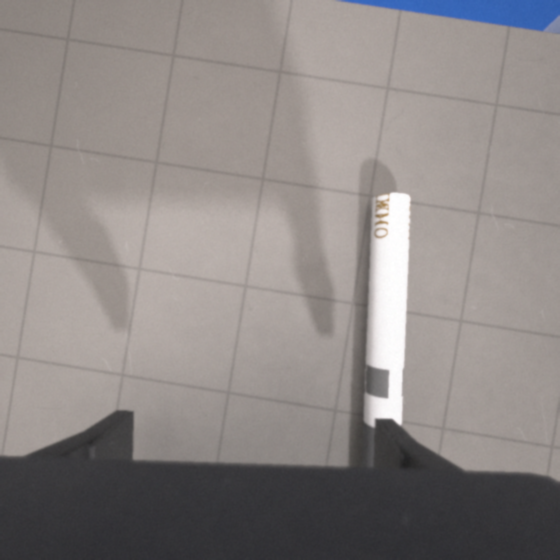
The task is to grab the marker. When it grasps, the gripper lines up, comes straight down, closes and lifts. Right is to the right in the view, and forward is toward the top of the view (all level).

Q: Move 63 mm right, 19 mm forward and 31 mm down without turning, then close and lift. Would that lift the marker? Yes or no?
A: Yes

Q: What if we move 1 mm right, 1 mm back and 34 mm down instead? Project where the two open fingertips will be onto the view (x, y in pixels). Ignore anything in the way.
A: (169, 405) and (355, 410)

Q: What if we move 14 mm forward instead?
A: (133, 402) and (373, 409)

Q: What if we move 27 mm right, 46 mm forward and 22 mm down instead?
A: (220, 308) and (423, 314)

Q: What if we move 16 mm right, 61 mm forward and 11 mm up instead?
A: (166, 271) and (431, 277)
